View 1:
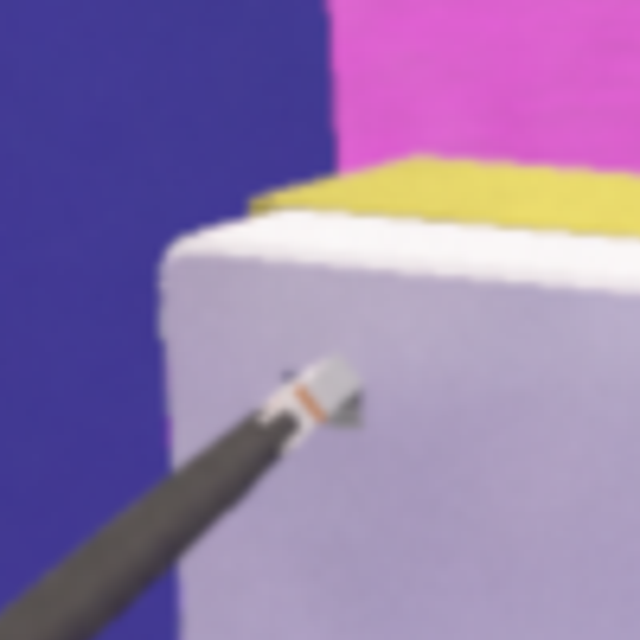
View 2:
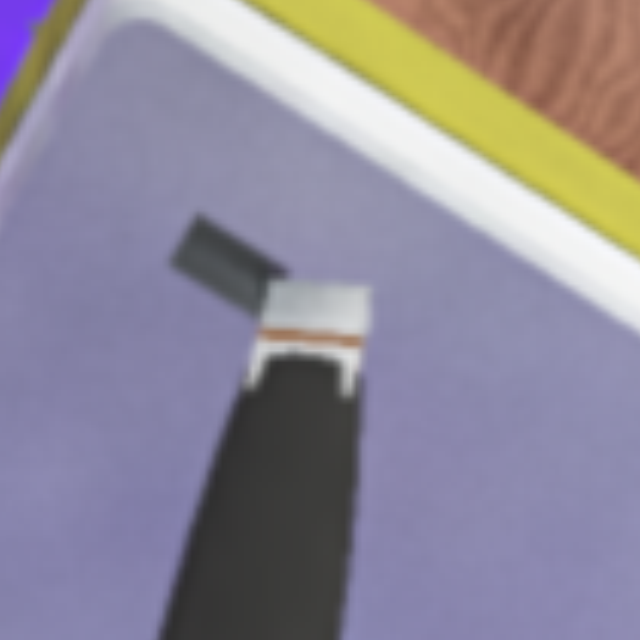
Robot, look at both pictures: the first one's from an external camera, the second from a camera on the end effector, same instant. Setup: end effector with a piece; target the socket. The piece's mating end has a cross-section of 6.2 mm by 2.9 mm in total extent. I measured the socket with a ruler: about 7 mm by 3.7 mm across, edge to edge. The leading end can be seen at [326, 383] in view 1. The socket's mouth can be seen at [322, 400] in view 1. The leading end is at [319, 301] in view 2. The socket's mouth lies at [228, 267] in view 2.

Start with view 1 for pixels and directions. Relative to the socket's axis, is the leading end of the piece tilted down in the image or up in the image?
up
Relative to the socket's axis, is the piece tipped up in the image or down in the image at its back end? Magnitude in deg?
17° down
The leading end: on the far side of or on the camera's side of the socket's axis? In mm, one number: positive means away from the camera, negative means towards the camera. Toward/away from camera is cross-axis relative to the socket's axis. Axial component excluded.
-5.5
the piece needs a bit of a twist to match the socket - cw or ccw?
cw
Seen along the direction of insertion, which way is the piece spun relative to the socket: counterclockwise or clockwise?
It's spun counterclockwise.
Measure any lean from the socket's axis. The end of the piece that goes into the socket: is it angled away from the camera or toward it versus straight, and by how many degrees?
Toward the camera, 4°
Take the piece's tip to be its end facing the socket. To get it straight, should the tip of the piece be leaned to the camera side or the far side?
Lean it 4° to the far side.
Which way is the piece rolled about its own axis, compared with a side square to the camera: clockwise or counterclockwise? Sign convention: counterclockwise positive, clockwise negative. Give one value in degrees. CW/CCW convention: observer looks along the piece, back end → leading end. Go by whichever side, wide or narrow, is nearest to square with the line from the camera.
-6
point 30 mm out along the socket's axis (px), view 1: [55, 482]
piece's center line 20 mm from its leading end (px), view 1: [168, 520]
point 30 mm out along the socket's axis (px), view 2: [225, 454]
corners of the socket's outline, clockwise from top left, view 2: [197, 212], [291, 271], [259, 321], [166, 264]
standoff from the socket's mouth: 5.8 mm
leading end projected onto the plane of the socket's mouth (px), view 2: [317, 269]
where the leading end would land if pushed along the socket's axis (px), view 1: [376, 368]
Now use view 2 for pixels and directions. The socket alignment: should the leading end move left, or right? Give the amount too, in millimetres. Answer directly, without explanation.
5.6 mm left
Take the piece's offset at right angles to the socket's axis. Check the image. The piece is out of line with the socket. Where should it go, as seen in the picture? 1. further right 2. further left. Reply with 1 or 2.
2
